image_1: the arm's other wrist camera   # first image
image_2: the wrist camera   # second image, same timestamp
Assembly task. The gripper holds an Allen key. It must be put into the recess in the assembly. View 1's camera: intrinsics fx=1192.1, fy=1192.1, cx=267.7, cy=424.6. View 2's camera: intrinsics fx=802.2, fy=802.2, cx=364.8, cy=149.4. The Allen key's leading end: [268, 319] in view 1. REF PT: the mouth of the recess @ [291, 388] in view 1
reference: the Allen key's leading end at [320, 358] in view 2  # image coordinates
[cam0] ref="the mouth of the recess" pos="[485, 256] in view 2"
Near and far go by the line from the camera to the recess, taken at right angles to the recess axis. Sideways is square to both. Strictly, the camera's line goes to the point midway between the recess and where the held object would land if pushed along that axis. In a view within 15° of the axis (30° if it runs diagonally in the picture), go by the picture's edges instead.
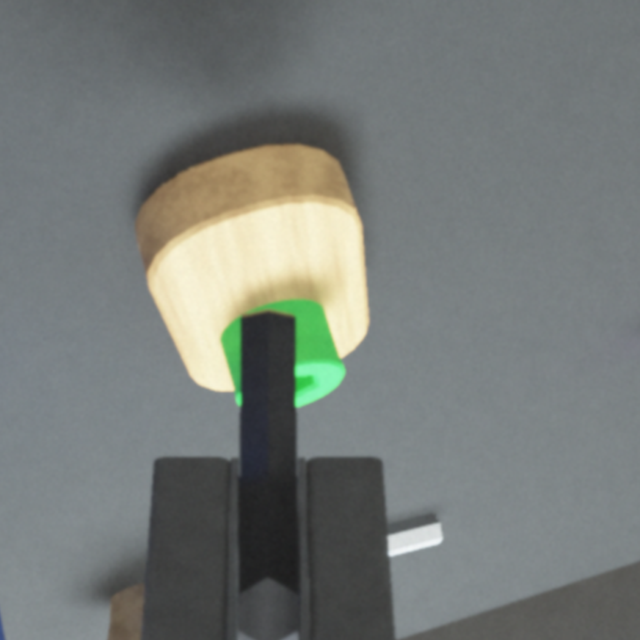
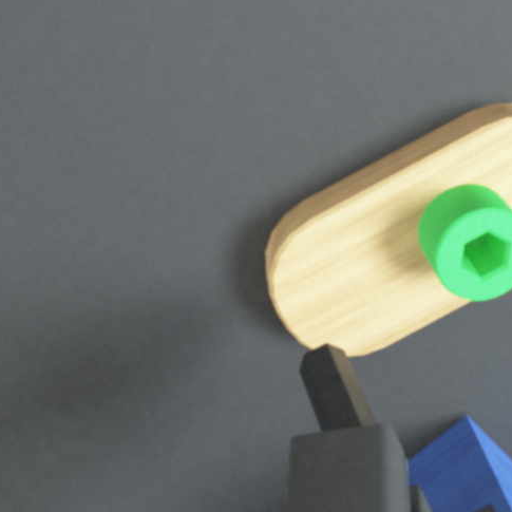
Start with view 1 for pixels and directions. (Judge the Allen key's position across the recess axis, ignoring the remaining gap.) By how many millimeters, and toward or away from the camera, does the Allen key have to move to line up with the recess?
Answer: 28.8 mm away from the camera.
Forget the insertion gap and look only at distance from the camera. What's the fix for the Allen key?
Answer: Move it away from the camera.
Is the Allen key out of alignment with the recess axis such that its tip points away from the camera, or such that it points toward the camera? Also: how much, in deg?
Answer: toward, 2 degrees
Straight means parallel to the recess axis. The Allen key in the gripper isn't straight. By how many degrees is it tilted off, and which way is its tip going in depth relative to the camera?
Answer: 2°, tip toward the camera
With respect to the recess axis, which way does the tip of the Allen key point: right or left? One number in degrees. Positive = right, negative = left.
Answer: 16
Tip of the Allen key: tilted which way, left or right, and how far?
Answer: 16° to the right
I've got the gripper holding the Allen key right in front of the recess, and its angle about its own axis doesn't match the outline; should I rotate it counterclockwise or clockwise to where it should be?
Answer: Rotate it 6° counterclockwise.
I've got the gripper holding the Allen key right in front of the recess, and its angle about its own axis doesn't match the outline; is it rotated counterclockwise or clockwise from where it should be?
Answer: It's rotated 6° clockwise from where it should be.
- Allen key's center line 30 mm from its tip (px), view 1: [268, 574]
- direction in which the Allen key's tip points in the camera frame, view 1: [0.00, -0.96, 0.29]
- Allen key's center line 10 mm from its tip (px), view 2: [342, 411]
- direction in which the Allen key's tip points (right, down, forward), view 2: [-0.34, -0.54, 0.77]
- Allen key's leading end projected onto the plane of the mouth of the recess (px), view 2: [318, 350]
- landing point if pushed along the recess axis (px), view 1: [263, 303]
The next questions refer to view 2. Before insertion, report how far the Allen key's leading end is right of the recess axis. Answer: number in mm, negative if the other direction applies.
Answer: -28.7
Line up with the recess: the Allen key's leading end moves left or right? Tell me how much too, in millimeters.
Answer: right, 28.7 mm
